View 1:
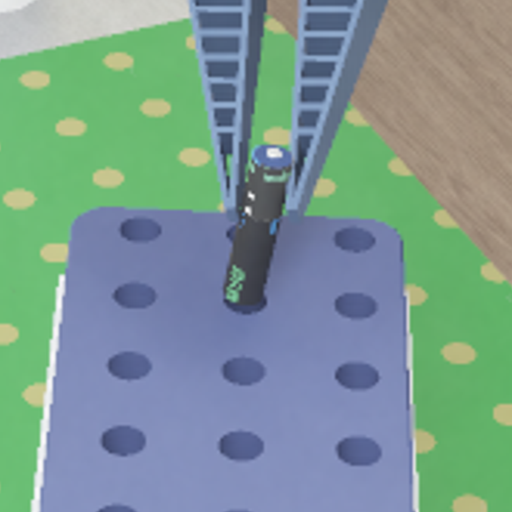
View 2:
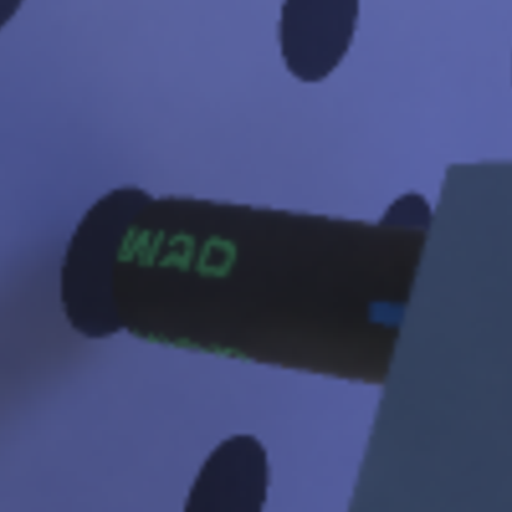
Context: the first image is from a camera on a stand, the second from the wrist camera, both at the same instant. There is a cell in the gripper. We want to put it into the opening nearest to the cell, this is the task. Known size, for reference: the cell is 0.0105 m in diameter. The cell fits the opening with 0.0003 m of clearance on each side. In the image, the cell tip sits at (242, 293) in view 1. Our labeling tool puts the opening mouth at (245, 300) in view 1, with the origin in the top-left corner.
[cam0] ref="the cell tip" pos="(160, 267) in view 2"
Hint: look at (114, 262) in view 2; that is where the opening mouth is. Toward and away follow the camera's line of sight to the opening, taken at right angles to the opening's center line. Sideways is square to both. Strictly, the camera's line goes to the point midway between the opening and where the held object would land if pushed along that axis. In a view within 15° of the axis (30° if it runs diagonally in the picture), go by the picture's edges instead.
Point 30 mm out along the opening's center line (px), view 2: (463, 360)
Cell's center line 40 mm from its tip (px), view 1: (270, 168)
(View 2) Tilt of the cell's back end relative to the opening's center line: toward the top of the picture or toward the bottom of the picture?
Up
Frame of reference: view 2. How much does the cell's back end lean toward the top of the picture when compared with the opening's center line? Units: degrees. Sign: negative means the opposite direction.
4.6
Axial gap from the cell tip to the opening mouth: 3.1 mm
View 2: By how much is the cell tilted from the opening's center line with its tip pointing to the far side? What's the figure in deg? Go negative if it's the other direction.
5.9
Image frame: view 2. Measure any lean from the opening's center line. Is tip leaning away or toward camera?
away
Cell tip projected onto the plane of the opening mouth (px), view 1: (242, 303)
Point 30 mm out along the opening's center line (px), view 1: (250, 206)
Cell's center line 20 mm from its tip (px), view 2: (378, 303)
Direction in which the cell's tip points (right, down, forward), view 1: [-0.18, 0.74, 0.65]
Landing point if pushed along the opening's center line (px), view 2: (127, 258)
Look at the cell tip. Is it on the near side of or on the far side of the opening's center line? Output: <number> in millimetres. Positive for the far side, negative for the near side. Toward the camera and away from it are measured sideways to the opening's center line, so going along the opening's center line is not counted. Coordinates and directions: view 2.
1.4
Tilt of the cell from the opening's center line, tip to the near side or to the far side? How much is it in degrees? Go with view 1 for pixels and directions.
Far side, 0.4°
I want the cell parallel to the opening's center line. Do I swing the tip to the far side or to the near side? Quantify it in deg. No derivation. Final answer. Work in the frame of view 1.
Near side, 0.4°
